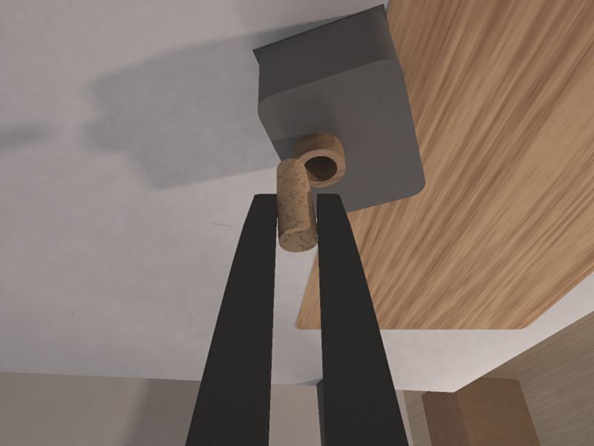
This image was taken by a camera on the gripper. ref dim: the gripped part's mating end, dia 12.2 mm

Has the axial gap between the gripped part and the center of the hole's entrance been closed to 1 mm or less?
no
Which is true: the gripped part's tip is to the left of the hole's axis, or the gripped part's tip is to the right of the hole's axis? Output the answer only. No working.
left
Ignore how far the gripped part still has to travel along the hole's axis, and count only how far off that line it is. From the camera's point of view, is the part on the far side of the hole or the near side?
The near side
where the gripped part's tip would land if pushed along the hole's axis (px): (290, 155)
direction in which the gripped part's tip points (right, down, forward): [-0.09, -0.77, 0.63]
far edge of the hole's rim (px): (320, 181)
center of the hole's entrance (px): (320, 169)
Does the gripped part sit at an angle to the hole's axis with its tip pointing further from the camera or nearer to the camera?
nearer
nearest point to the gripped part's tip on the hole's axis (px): (321, 182)
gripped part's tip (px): (290, 169)
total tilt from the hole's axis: 4°
